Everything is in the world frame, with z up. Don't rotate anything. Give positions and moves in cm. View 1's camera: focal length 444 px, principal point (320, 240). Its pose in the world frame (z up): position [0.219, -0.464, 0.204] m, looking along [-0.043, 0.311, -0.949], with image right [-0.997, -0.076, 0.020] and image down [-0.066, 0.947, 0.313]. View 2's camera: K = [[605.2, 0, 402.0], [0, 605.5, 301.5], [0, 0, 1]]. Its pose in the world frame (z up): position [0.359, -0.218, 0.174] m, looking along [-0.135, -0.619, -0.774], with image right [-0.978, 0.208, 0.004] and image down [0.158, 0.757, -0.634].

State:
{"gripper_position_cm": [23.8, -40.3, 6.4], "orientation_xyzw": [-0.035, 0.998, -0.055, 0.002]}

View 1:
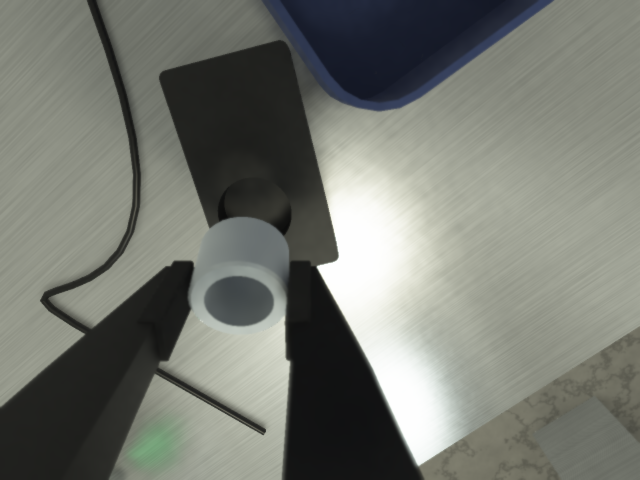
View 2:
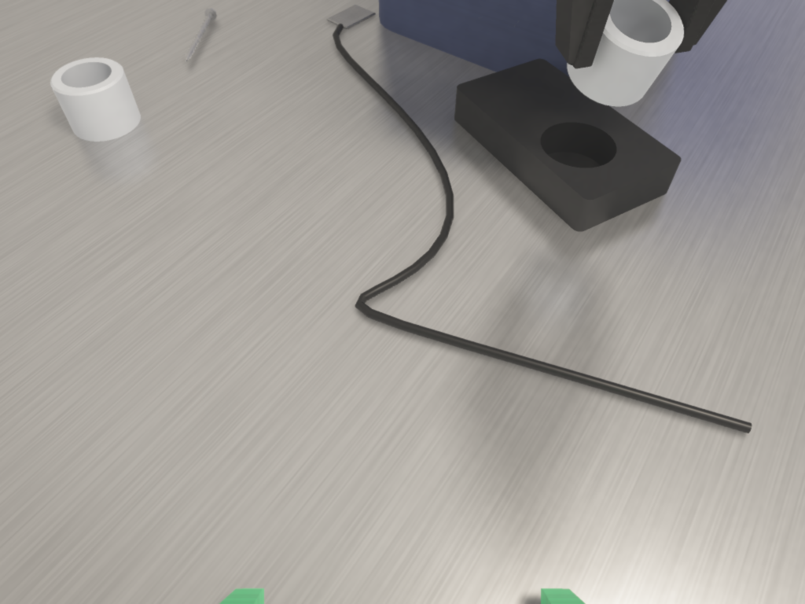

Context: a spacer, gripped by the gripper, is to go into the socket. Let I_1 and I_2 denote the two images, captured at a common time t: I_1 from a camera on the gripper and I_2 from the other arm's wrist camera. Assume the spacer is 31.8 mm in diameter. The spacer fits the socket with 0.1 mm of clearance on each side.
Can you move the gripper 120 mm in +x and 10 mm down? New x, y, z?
[35.8, -40.3, 5.4]
